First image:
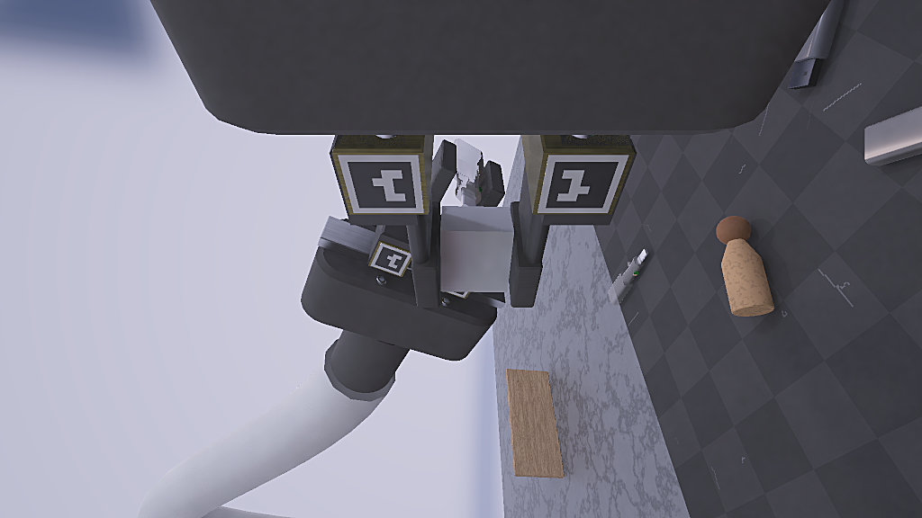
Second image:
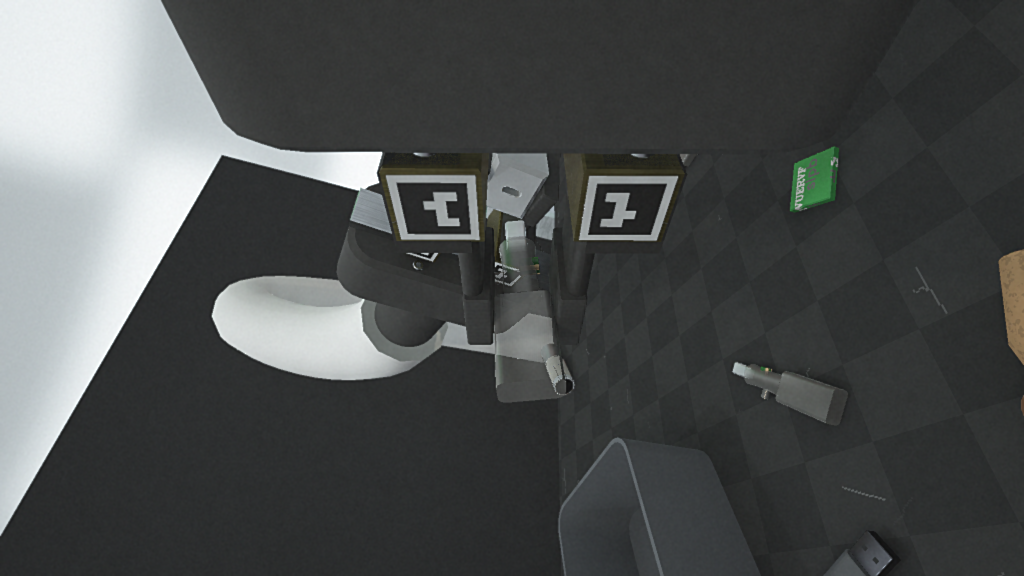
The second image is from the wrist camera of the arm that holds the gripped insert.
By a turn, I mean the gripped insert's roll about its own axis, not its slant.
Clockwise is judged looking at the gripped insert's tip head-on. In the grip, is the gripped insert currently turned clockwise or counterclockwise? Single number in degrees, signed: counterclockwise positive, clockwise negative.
-4.4
